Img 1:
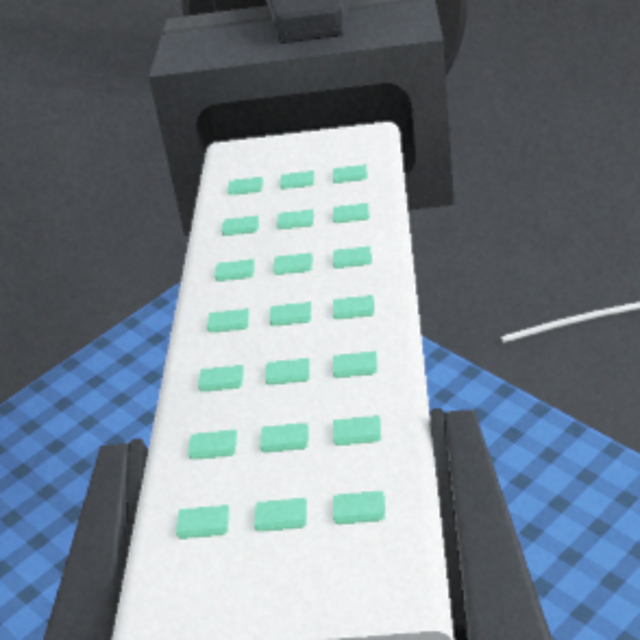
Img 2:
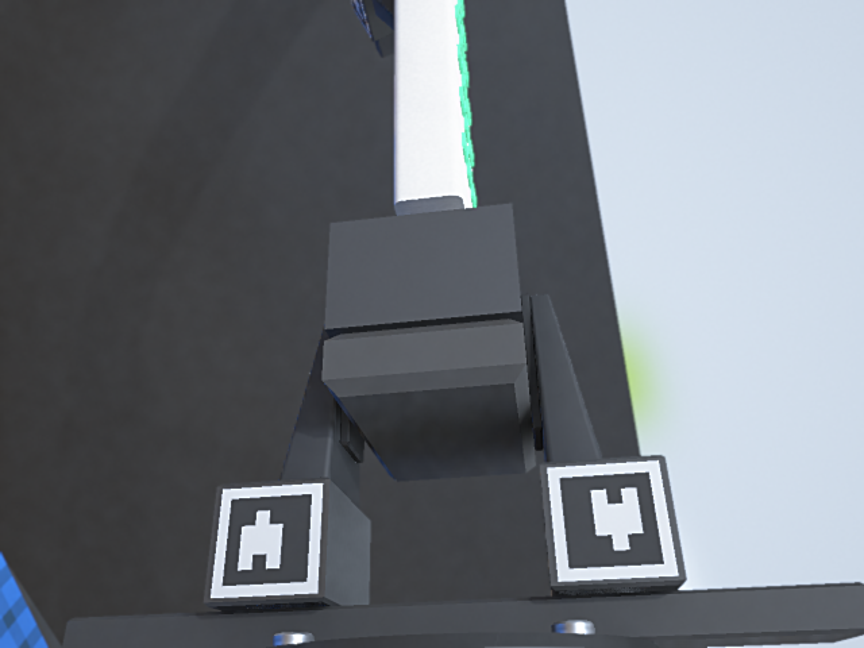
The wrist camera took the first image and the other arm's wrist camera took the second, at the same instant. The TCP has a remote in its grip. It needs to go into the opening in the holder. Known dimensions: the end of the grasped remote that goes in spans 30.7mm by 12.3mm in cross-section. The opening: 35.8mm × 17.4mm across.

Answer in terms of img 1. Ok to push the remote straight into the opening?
Yes. It's lined up and straight, so guide it straight in.
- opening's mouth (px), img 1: [306, 143]
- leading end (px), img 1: [305, 168]
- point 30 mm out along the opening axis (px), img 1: [303, 230]
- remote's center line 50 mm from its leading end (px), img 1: [298, 343]
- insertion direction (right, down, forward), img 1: [0.01, -0.61, 0.79]
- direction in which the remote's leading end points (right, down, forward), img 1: [0.01, -0.61, 0.79]
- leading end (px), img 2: [439, 247]
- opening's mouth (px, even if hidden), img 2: [440, 289]
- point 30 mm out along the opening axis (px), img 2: [436, 163]
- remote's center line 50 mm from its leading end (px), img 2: [433, 61]
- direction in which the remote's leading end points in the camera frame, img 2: [0.02, 0.88, -0.47]
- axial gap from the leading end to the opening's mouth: 9 mm
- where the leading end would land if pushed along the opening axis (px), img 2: [440, 289]
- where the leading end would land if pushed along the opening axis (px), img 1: [306, 143]

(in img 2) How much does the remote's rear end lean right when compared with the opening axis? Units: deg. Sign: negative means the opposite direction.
0.0
